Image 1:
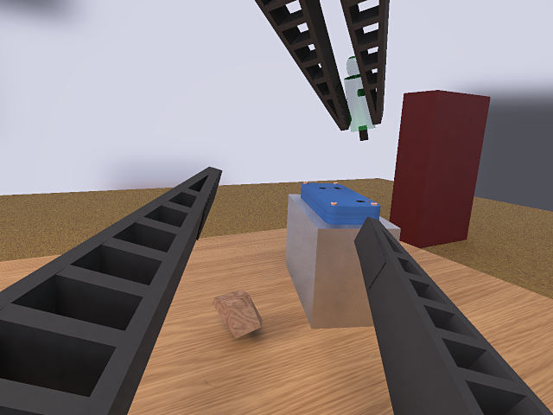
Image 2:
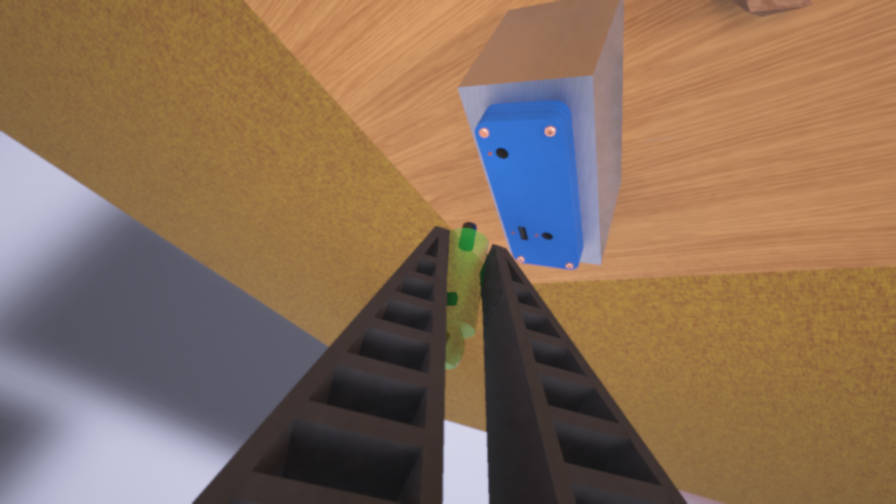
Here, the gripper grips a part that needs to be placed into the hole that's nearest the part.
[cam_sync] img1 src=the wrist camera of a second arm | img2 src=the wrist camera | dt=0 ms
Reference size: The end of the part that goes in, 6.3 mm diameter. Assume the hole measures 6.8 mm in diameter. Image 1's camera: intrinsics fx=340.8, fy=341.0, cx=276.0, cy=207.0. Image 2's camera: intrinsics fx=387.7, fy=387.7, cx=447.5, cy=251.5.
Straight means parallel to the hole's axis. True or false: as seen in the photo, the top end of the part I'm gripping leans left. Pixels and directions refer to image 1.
True
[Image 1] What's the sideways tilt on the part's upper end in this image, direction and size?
Left, 12°
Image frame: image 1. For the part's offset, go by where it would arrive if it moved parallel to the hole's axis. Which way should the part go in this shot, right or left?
It should go right.
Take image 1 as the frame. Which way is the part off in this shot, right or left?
It's off to the left.
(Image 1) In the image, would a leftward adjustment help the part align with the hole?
No
